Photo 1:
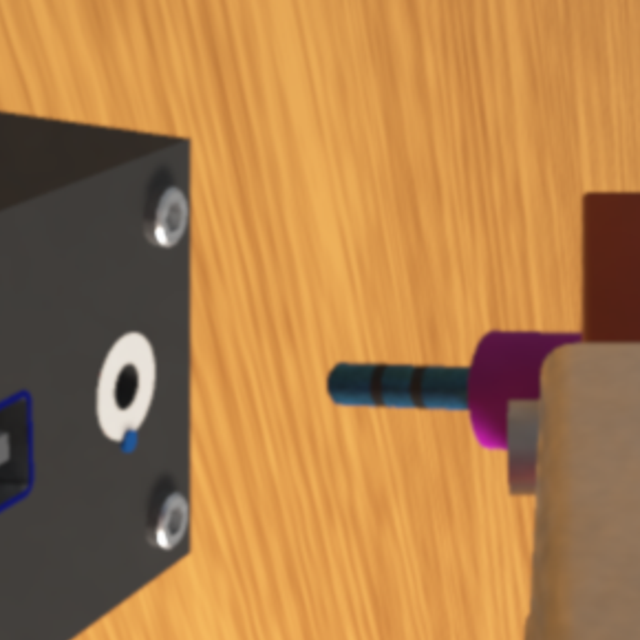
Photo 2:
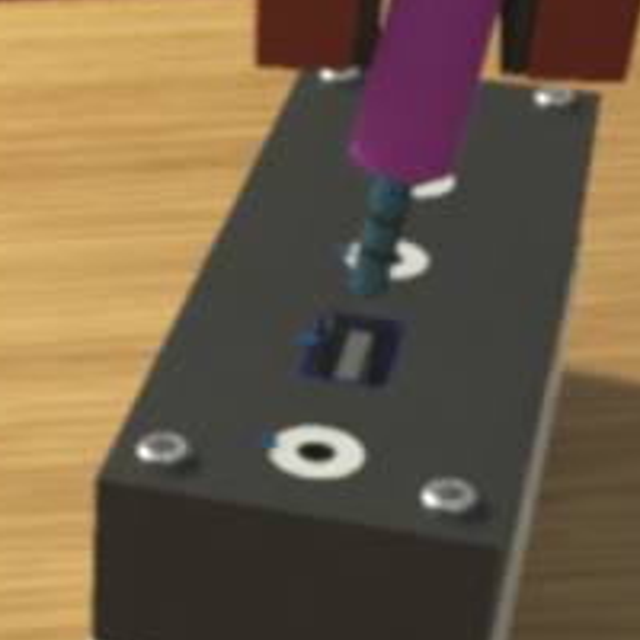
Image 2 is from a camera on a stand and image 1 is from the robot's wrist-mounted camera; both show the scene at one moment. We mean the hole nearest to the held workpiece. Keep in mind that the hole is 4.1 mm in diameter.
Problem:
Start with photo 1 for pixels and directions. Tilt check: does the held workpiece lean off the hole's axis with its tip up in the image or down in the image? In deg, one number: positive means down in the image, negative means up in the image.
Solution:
7
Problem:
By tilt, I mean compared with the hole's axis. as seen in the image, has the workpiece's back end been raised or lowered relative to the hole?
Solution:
it's been raised.
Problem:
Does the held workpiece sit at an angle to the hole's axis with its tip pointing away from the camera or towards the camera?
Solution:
away
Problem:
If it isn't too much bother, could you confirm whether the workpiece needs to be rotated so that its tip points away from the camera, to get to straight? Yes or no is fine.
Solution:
No
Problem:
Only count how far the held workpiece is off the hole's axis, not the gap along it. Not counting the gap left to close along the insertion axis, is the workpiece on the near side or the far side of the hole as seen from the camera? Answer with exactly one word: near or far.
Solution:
near
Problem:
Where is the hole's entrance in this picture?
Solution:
[126, 386]
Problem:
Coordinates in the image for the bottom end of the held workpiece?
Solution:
[333, 383]
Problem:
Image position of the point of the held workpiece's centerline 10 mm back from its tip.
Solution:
[445, 387]
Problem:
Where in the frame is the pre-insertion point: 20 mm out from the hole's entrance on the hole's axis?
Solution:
[342, 426]
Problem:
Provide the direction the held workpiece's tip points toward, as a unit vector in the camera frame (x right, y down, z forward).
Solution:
[-0.93, -0.03, 0.36]
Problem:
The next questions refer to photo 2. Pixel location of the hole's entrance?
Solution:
[316, 452]
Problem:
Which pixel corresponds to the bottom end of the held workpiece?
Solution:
[366, 292]
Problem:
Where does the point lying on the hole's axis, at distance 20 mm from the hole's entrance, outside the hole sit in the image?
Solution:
[332, 273]
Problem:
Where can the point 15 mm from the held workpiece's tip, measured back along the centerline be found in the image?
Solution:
[404, 148]
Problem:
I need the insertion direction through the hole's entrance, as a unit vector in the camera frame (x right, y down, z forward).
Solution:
[0.02, 0.84, 0.54]
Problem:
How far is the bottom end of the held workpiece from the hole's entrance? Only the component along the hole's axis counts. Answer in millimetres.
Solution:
18.9 mm
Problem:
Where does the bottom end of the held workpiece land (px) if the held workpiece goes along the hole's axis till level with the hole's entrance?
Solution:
[349, 460]
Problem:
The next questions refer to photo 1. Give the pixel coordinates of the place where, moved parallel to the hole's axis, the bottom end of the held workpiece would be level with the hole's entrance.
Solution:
[129, 347]
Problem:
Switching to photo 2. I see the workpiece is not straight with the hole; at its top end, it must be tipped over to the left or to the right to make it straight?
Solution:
It must be tipped to the left.
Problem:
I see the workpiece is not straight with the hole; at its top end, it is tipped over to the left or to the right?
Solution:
It is tipped to the right.
